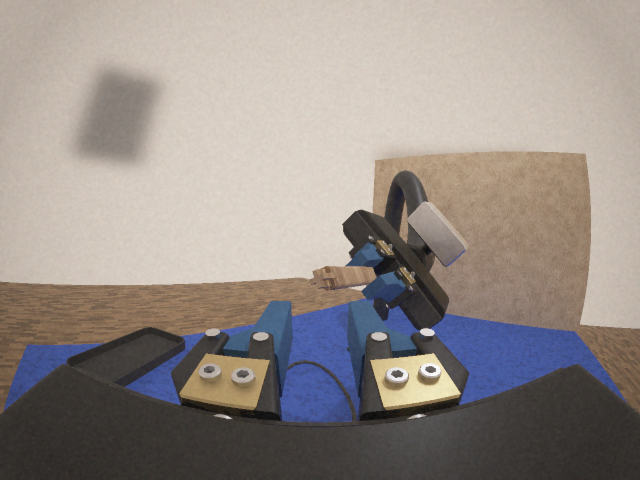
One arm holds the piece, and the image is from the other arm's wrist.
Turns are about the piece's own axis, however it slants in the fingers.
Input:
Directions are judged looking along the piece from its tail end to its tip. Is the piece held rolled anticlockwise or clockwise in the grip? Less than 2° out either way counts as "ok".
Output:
anticlockwise

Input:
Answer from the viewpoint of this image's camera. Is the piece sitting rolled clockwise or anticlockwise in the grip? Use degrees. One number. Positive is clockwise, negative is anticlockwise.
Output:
+16

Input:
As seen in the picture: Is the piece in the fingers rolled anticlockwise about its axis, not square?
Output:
no
